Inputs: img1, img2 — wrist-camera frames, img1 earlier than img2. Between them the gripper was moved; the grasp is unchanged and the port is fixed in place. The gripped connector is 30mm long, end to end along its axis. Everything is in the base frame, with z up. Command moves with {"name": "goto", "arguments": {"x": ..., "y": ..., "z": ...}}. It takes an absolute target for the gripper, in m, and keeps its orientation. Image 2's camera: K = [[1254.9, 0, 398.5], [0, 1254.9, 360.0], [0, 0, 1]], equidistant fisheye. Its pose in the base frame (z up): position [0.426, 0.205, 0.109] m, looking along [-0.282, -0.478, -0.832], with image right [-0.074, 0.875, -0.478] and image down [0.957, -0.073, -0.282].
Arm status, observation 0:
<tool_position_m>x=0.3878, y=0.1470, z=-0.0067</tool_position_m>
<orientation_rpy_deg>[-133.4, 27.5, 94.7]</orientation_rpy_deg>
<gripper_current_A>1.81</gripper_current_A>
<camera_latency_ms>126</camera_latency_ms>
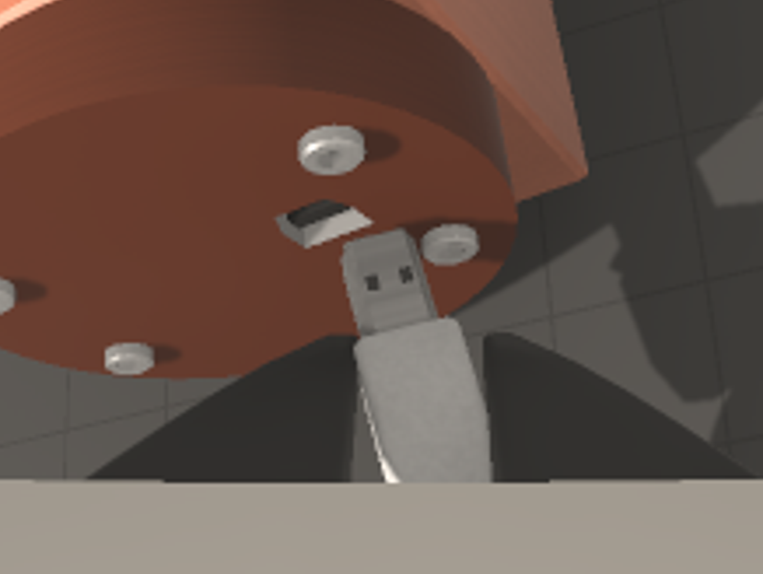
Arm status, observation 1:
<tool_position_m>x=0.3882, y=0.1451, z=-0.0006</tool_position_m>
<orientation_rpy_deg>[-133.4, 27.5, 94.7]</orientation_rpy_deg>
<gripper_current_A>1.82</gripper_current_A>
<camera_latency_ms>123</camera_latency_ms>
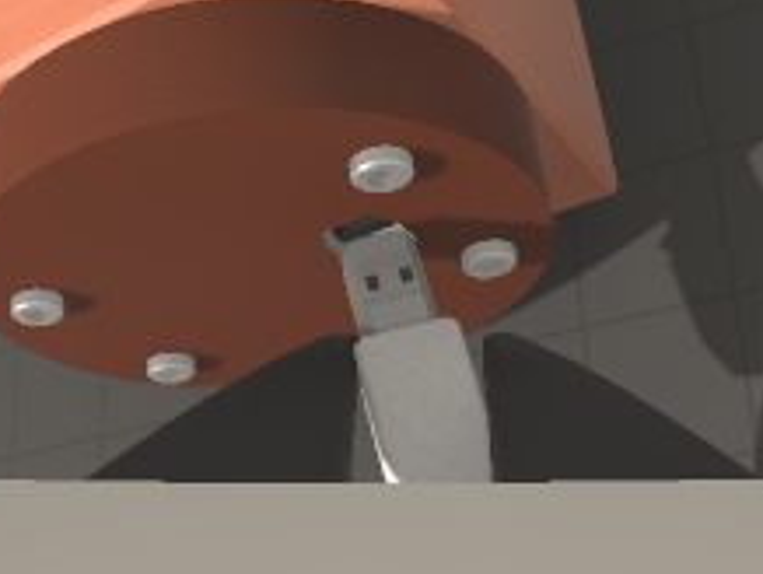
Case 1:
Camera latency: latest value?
123 ms
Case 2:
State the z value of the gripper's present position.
-0.0006
